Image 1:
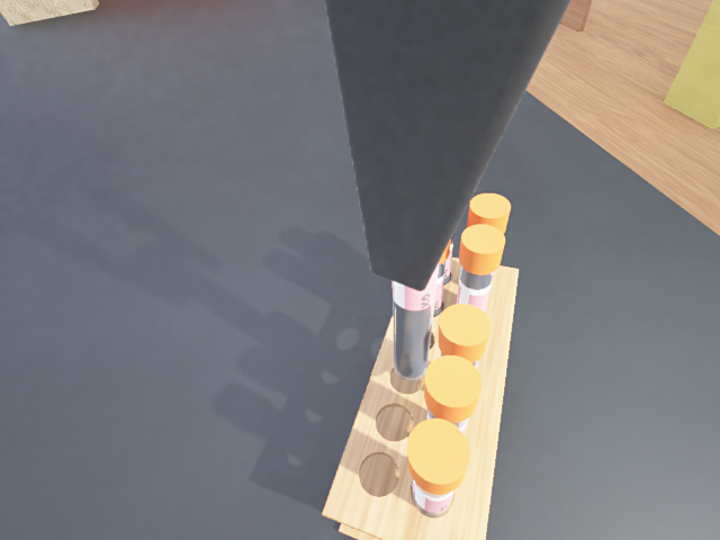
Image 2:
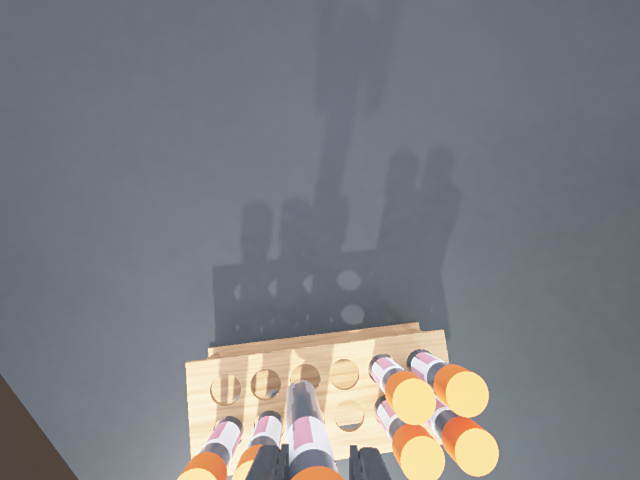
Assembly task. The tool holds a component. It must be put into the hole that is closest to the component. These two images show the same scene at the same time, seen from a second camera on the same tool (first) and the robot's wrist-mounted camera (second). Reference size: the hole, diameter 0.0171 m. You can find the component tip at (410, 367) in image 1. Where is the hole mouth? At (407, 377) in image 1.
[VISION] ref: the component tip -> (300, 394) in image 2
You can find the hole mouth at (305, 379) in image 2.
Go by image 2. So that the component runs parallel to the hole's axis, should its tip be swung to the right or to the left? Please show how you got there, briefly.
Tip at (300, 394)
50 mm back along its center line: (307, 437)
If it were straight, that would be at (298, 435)
The difference has a component of 8.1 px to the right
At about 2.73 px/mm, that's 8.1 / 2.73 = 3.0 mm
Its tail end leans asin(3.0 / 50) = 3° that way, so its tip points to the left
Answer: Right
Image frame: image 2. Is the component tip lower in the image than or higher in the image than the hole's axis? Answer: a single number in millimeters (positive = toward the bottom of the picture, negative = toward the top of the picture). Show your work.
Tip at (300, 394), hole at (305, 379)
Gap along the axis ≈ 17.4 mm
Pushed straight in, it lands at (301, 384)
Its miss has a component of 5.3 px toward the bottom of the picture
Scale that way ≈ 1.87 px/mm
Offset = 5.3 / 1.87 = 2.8 mm
Answer: 2.8
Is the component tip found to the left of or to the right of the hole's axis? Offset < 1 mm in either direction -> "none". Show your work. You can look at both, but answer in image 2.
Tip at (300, 394), hole at (305, 379)
Gap along the axis ≈ 17.4 mm
Pushed straight in, it lands at (301, 384)
Its miss has a component of 4.1 px to the left
Scale that way ≈ 1.78 px/mm
Offset = 4.1 / 1.78 = 2.3 mm
Answer: Left
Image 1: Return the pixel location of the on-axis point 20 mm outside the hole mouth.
(406, 357)
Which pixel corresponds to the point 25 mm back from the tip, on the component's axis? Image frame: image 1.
(411, 334)
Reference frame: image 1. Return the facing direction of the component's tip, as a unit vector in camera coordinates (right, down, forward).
[0.07, 0.69, 0.72]
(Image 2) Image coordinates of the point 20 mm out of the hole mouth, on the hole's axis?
(305, 389)
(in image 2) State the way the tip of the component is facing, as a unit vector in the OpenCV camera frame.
[-0.10, 0.13, 0.99]
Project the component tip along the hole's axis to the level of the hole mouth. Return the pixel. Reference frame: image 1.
(410, 383)
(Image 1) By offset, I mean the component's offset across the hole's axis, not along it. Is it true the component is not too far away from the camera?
Yes
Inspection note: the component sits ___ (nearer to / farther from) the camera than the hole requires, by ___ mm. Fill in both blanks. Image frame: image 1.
Nearer to, 3.3 mm
